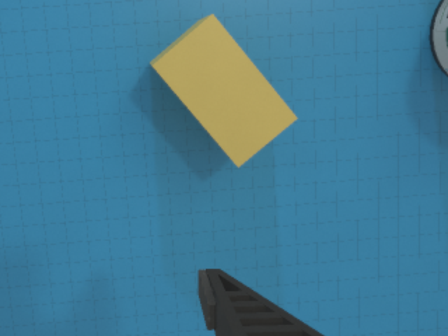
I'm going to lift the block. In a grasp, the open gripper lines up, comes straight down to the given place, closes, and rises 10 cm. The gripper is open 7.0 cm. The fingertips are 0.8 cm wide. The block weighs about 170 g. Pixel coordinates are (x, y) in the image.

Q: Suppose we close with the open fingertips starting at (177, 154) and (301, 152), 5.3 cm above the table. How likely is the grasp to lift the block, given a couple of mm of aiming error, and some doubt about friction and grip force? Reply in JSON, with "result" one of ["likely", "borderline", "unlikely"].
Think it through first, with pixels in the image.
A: Way in: clear.
The fingers overlap it by 0.7 cm from their tips.
They meet a corner or a slope.
That's too steep for friction to hold.
Answer: {"result": "unlikely"}
